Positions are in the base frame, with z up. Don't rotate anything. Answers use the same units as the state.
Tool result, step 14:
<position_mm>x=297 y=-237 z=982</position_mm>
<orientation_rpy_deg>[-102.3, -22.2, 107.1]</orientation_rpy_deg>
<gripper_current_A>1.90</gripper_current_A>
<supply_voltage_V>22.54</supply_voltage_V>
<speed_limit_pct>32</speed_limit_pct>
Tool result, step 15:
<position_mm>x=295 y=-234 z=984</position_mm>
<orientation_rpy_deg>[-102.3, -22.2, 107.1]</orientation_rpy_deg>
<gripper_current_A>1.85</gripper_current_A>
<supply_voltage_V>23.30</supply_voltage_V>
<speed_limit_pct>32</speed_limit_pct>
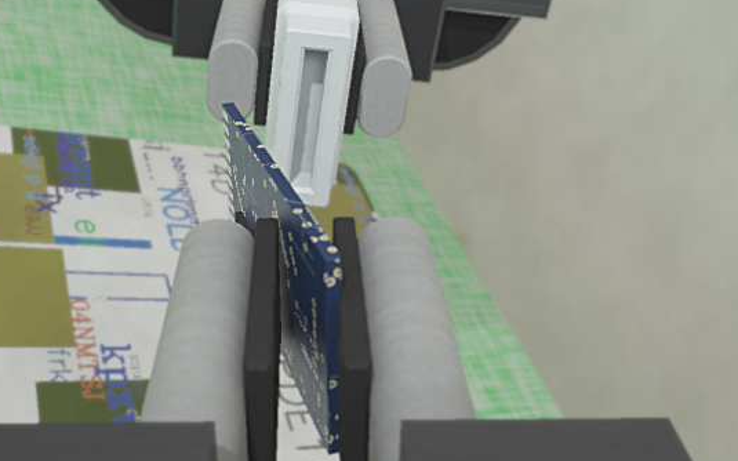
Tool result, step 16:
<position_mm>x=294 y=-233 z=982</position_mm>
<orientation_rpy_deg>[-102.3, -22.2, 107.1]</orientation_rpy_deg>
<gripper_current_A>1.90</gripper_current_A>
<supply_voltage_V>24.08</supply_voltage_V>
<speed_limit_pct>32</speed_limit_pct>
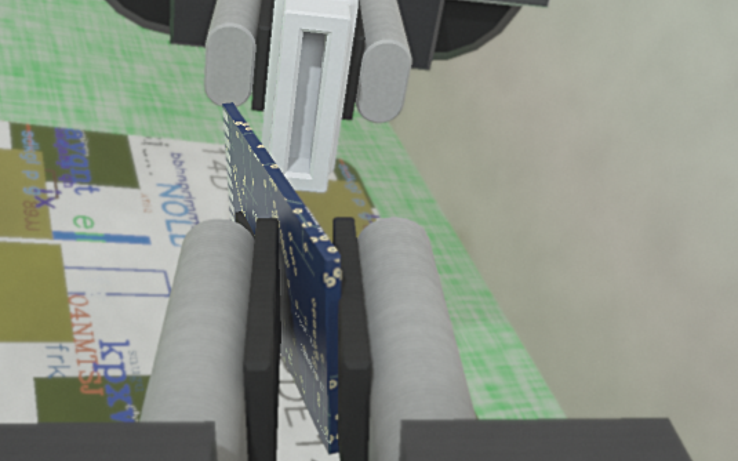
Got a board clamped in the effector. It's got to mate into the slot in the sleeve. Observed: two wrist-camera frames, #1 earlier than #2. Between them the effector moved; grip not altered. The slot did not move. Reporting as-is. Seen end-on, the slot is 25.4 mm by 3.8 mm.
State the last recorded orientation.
[-102.3, -22.2, 107.1]
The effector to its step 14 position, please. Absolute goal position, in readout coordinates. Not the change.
x=297 y=-237 z=982
